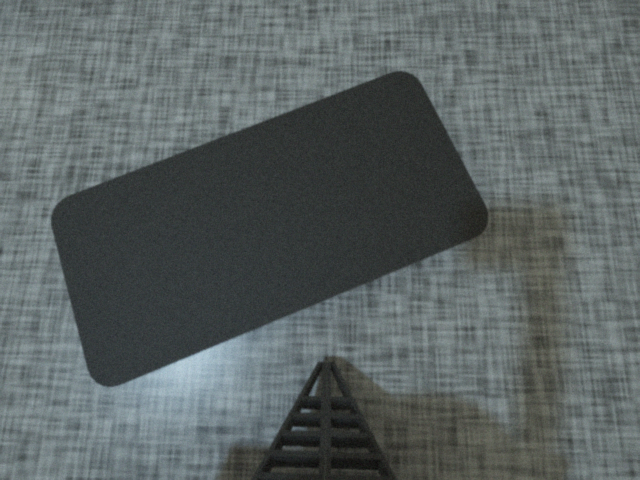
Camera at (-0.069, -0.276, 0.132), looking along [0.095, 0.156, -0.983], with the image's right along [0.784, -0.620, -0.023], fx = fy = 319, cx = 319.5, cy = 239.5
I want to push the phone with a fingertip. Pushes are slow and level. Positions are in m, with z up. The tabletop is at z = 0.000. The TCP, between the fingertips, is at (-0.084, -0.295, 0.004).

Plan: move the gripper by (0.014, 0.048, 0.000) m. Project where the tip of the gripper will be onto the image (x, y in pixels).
(280, 244)

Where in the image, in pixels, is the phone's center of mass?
(268, 219)

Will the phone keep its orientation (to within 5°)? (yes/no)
yes
